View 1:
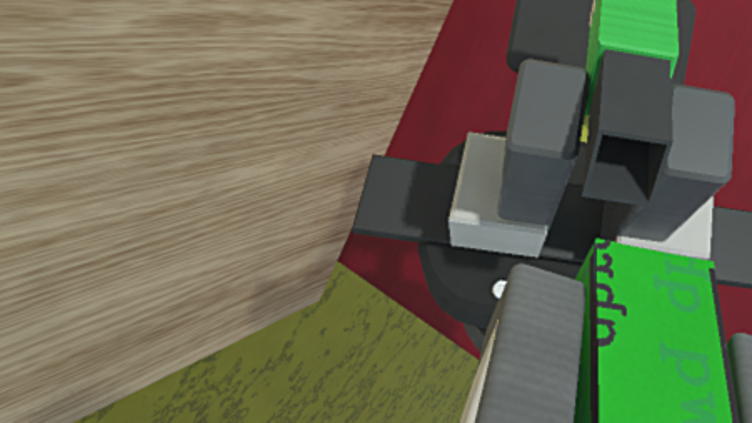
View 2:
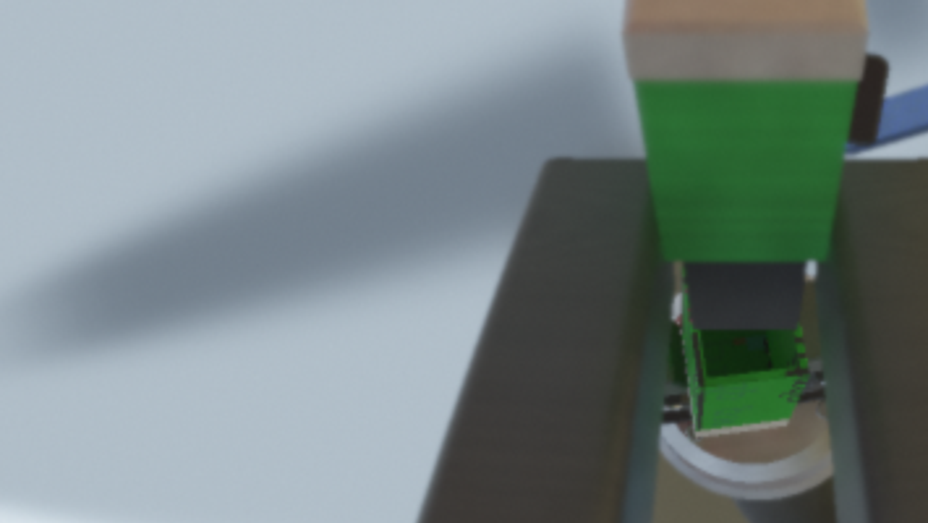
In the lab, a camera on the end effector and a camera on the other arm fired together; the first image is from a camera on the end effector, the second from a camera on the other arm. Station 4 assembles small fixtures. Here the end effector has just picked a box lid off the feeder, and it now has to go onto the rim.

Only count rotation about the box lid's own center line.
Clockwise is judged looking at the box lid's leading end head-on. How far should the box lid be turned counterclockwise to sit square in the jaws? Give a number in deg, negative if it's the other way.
-1
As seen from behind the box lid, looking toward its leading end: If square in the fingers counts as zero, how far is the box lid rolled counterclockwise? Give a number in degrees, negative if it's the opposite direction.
-1
